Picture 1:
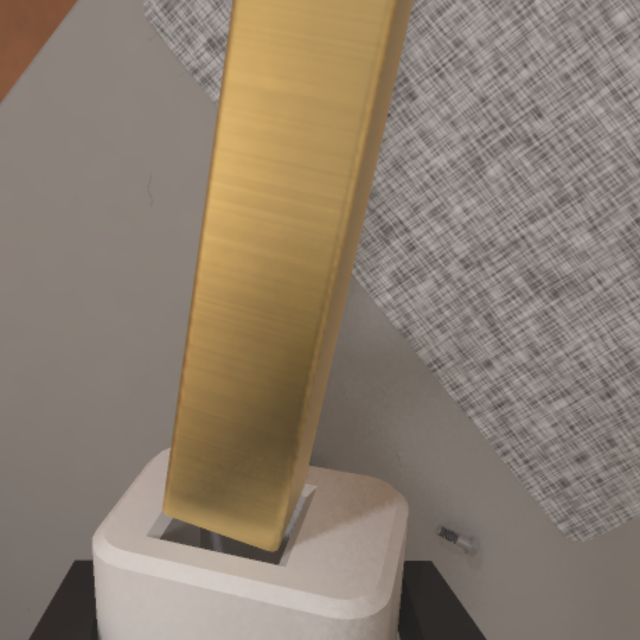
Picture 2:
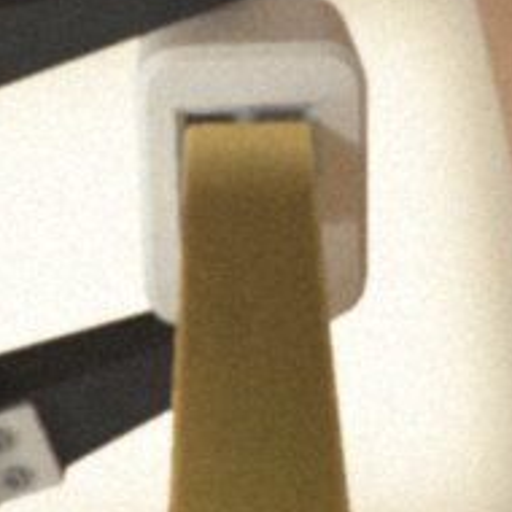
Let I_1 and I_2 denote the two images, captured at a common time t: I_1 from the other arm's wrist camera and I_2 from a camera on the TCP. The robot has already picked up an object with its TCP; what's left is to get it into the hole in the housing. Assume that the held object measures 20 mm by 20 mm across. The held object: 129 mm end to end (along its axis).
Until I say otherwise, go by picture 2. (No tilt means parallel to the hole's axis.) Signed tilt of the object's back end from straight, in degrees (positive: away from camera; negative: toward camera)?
+8.9°
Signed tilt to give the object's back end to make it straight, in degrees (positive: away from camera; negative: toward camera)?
-8.9°
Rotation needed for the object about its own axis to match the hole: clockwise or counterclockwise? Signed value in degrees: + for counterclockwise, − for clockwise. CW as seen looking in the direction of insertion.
0.0
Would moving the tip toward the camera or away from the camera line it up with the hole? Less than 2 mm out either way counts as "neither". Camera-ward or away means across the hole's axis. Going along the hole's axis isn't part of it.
neither
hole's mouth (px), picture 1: (235, 509)
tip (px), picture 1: (235, 497)
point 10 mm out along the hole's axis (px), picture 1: (235, 459)
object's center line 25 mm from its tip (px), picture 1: (258, 370)
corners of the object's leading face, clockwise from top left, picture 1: (200, 449), (305, 483), (276, 553), (159, 512)
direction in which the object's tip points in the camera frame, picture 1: [-0.13, 0.90, 0.41]
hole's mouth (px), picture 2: (248, 173)
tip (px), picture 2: (248, 178)
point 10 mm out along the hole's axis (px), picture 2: (251, 194)
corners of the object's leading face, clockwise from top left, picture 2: (184, 125), (310, 122), (310, 231), (189, 233)
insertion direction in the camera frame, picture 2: [0.00, -0.32, 0.95]
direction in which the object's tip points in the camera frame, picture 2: [0.02, -0.47, 0.88]
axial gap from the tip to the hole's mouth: 2.6 mm
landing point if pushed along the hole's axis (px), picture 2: (248, 173)
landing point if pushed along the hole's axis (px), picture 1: (235, 510)
